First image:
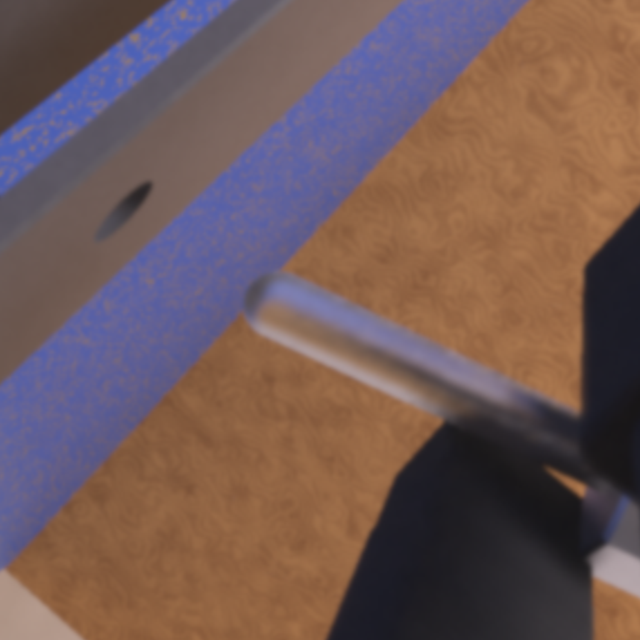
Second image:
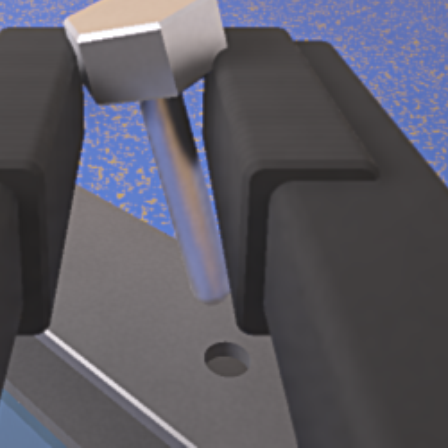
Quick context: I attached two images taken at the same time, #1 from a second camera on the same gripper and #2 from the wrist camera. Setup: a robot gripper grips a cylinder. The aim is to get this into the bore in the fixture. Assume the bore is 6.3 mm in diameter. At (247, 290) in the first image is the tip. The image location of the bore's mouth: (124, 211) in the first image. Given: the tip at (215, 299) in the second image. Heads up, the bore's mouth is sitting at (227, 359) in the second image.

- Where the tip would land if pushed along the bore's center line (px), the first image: (128, 195)

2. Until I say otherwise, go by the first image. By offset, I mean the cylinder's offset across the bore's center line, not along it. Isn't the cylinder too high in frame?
Yes

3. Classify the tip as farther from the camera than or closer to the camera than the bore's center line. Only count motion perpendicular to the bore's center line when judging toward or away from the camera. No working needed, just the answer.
Closer

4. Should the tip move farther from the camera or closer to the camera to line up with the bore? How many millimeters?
Farther, 2.7 mm

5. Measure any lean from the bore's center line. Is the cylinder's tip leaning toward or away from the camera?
It's leaning away from the camera.
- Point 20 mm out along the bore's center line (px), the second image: (233, 230)
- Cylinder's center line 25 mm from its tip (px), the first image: (538, 427)
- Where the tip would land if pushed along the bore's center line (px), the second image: (212, 370)
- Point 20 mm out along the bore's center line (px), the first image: (327, 373)
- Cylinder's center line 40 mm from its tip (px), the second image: (135, 6)

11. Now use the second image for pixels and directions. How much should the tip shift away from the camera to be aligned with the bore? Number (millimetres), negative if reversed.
+2.3

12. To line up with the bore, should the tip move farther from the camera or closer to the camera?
Farther
